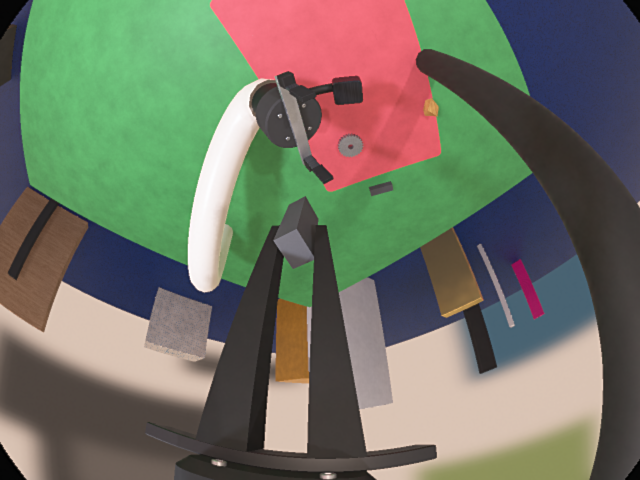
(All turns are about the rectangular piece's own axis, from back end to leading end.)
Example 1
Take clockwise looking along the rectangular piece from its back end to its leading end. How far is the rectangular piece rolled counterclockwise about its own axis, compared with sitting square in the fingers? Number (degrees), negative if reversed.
27
